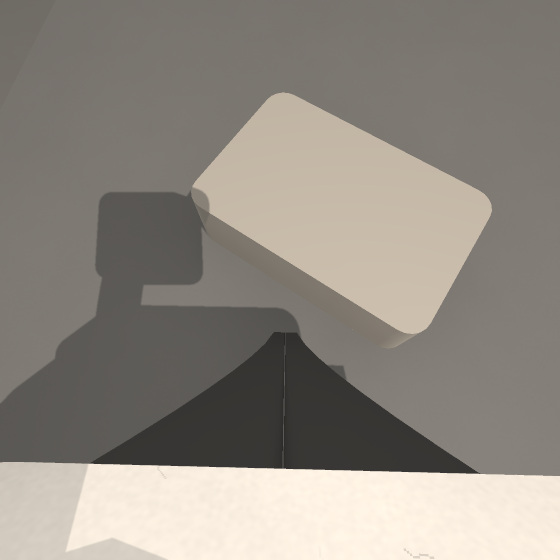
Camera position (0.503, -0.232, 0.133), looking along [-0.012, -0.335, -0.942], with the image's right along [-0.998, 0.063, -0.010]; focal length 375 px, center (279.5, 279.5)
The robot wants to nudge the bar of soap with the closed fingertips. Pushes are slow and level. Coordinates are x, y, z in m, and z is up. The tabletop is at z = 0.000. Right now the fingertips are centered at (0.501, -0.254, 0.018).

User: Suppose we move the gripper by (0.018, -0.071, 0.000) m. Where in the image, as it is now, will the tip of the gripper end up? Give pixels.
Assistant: (224, 151)

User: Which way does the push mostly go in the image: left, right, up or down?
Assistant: up

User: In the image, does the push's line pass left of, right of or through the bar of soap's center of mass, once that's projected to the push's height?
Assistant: Left of it

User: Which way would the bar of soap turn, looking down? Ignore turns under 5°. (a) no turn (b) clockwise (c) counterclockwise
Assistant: b
